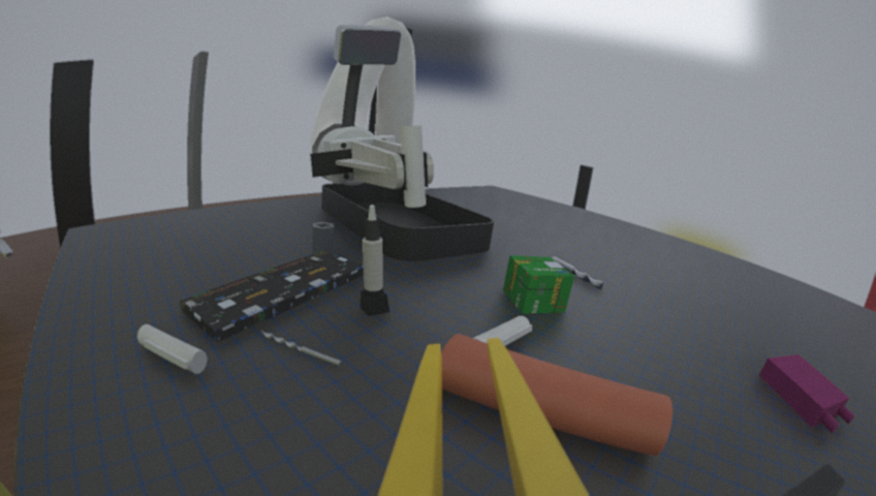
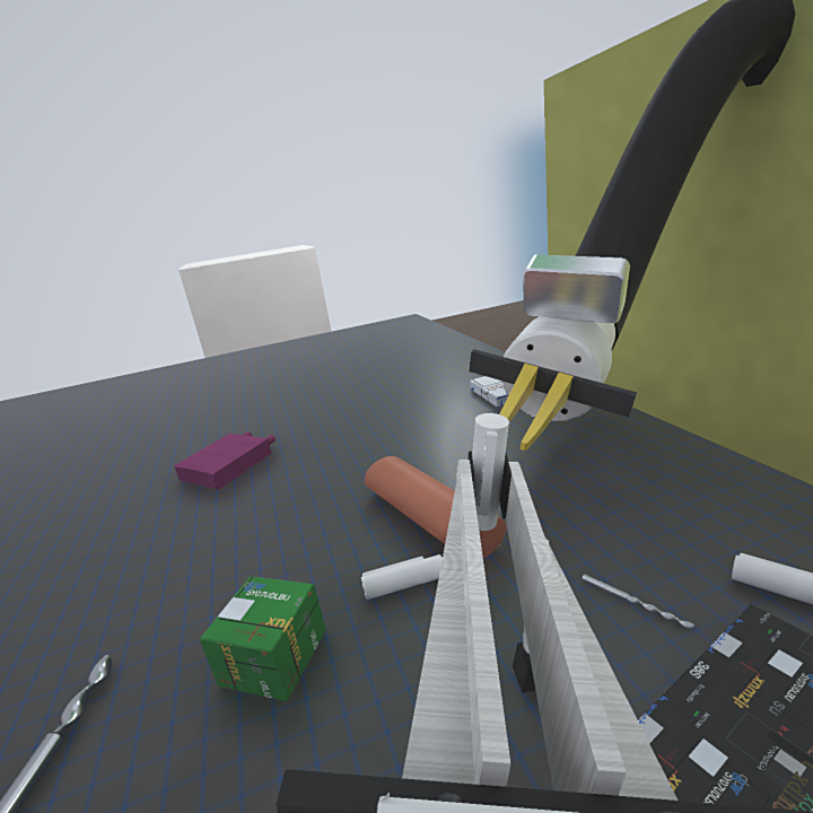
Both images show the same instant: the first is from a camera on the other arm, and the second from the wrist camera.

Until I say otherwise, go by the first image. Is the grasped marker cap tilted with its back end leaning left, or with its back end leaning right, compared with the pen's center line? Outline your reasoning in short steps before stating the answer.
Leading end at [415, 205]
30 mm back along its center line: [412, 152]
If it were straight, that would be at [417, 152]
The difference has a component of 4.7 px left
At about 1.83 px/mm, that's 4.7 / 1.83 = 2.6 mm
Its back end leans asin(2.6 / 30) = 5° that way, so its leading end points right
Final answer: left
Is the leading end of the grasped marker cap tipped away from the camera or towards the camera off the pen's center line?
towards
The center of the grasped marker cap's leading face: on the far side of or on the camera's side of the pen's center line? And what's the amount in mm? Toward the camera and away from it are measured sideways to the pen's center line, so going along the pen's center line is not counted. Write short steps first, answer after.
The first image: leading end at [415, 205], pen at [372, 205]
The second image: leading end at [481, 521], pen at [545, 541]
Let g be the gap along the axis, d the offset away from the first image's camera, and s the offset to the right in the first image
s ≈ 24.5 mm
In the first image it looks 0.2 mm out along the axis: 0.97 g + 0.25 d - 0.02 s = 0.2
In the second image it looks 4.1 mm out along the axis: 0.8 g - 0.6 d + 0.05 s = 4.1
Solving: g = 1.4 mm, d = -2.9 mm
Final answer: camera's side, 2.9 mm
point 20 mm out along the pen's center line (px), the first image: [372, 171]
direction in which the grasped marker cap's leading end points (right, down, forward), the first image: [0.04, 0.94, 0.33]
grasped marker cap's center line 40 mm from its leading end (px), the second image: [491, 431]
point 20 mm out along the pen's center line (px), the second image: [548, 494]
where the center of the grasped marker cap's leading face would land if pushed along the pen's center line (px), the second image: [481, 524]
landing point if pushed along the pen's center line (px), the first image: [415, 207]
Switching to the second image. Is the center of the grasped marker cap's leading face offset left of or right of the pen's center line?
left
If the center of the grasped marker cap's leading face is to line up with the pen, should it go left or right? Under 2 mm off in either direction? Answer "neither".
right
